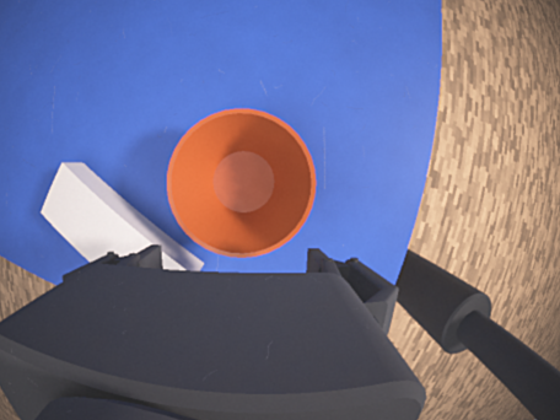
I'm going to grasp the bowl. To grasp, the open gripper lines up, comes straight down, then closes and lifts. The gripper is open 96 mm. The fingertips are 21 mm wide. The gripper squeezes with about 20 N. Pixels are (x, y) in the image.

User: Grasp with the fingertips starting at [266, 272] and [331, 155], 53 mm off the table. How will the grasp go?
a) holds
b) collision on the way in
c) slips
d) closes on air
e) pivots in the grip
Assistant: d
